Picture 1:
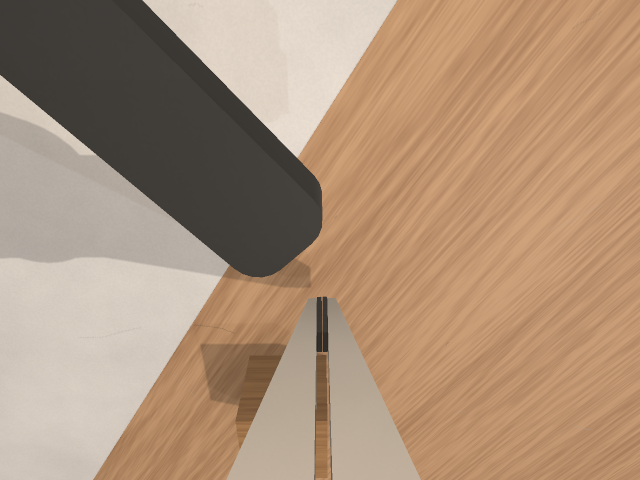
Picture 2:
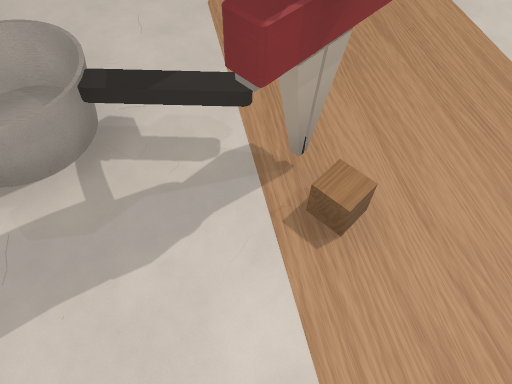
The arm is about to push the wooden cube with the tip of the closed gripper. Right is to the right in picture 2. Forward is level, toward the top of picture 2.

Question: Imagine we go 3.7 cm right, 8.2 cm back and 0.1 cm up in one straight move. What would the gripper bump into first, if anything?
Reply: The wooden cube
